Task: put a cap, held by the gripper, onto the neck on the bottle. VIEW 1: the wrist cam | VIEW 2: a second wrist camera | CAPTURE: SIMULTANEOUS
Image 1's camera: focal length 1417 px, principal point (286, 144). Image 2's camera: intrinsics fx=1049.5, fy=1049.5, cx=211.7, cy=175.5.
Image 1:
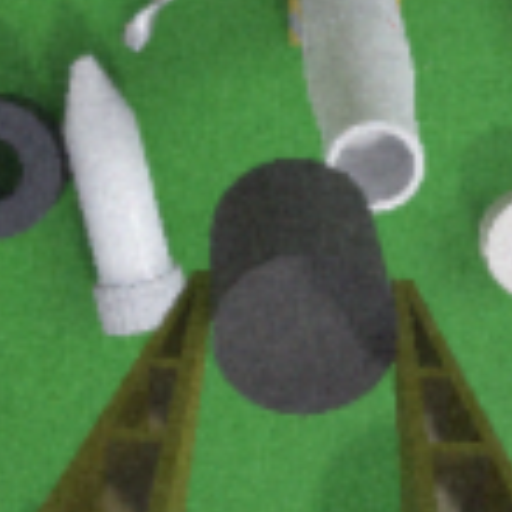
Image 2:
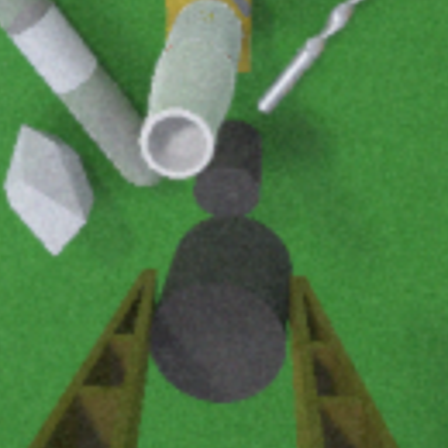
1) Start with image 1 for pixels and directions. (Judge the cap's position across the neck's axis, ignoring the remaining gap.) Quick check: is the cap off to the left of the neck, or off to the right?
It's off to the left.
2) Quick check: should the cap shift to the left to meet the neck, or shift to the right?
It should shift to the right.
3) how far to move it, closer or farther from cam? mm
farther, 10.6 mm
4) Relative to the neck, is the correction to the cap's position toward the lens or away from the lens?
Away from the lens
